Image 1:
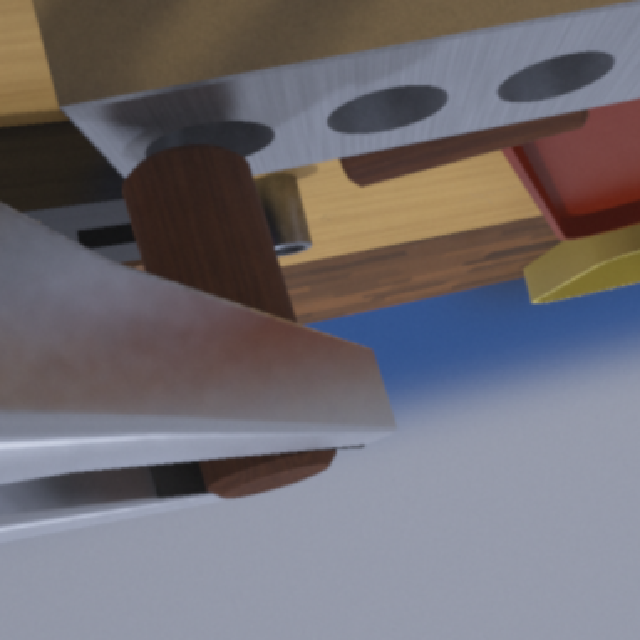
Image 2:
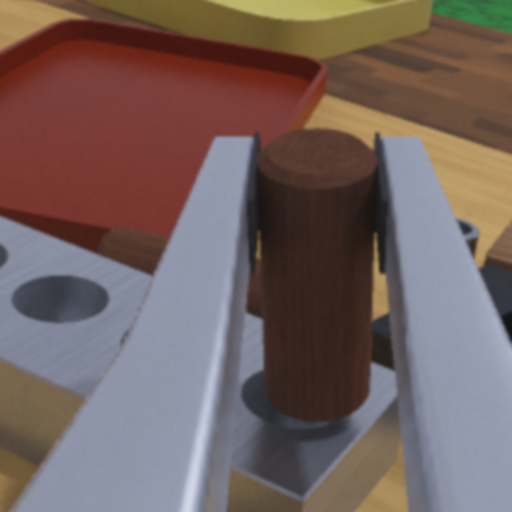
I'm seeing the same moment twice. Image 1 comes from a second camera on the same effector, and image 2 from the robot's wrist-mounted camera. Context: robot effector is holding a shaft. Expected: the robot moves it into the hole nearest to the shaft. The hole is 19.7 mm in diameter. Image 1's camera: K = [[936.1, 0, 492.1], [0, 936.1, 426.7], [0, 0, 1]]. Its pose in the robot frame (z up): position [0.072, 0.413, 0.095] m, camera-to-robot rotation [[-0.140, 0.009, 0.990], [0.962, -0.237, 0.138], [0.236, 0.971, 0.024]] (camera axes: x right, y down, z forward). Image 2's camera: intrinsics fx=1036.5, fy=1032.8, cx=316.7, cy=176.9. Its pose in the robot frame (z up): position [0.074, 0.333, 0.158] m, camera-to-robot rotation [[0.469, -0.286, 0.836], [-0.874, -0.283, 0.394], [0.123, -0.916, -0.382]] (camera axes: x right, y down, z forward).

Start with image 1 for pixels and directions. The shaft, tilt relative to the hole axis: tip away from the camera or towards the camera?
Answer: away
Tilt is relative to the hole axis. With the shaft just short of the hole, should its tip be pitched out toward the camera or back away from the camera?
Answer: Out toward the camera
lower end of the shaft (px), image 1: (184,171)
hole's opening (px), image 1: (211,145)
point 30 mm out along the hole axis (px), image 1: (258,335)
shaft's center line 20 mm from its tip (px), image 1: (220,292)
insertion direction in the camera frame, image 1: [-0.24, -0.97, -0.02]
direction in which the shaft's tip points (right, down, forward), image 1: [-0.31, -0.94, 0.12]
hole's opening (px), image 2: (293,396)
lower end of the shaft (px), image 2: (317,392)
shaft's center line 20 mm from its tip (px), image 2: (317,303)
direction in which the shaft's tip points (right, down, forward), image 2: [0.00, 0.87, 0.48]
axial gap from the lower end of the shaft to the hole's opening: 0.32 cm
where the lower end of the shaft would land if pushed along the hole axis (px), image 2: (315,407)
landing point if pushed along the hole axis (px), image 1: (179,150)
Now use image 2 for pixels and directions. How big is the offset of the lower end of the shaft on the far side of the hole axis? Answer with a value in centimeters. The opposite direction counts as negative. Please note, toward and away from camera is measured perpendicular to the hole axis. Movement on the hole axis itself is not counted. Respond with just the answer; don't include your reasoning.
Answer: -0.24
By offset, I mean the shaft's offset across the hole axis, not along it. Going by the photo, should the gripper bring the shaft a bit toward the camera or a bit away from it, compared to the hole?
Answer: A bit away from the camera, 2.4 mm.
